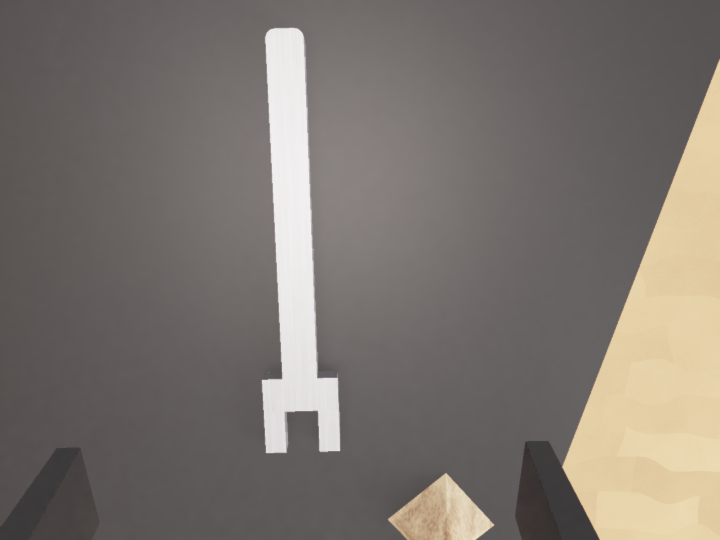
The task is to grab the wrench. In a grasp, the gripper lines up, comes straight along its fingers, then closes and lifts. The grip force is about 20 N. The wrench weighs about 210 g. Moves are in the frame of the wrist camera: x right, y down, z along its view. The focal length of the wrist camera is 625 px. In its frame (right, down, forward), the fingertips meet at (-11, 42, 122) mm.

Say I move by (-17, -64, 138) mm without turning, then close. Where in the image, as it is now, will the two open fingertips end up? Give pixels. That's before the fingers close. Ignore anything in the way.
(192, 216) and (394, 214)

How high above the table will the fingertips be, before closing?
9 mm

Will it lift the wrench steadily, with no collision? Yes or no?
Yes

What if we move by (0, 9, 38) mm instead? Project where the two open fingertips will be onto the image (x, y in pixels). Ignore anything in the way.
(154, 470) and (482, 465)

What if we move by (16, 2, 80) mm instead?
(247, 408) and (506, 404)

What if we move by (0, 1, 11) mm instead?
(112, 474) and (506, 468)

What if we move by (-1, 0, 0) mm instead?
(84, 486) and (513, 480)
